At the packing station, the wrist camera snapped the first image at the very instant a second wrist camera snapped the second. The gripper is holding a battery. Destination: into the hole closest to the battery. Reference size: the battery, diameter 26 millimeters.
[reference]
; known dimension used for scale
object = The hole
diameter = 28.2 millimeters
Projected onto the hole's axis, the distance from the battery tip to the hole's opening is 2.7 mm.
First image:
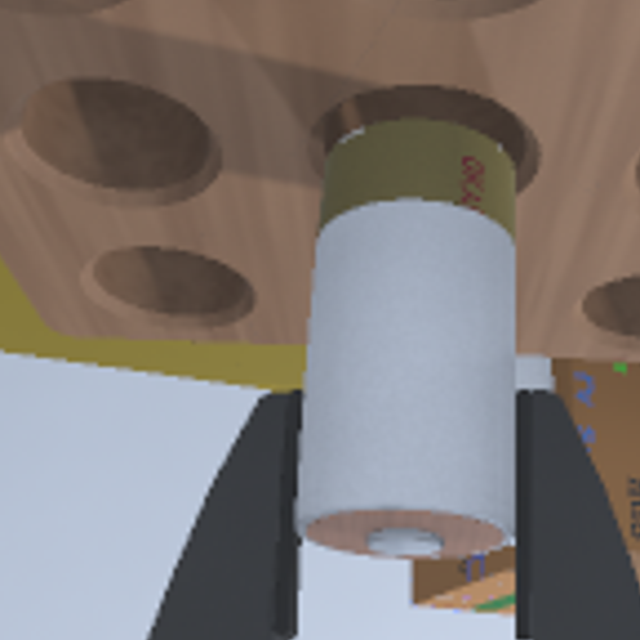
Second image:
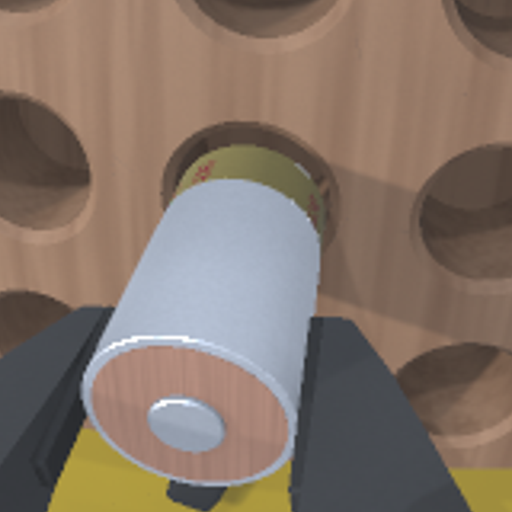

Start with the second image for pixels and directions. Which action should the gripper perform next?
It's lined up and straight, so slide it straight in.
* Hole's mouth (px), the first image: (423, 157)
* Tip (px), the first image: (419, 173)
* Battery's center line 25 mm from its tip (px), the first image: (411, 341)
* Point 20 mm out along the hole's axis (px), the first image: (416, 286)
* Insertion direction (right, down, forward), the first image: [0.01, -0.94, 0.33]
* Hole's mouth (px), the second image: (249, 204)
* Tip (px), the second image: (249, 211)
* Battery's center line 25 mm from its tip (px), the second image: (224, 297)
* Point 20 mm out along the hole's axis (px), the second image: (230, 268)
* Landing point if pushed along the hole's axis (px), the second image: (252, 204)
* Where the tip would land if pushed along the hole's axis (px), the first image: (420, 157)
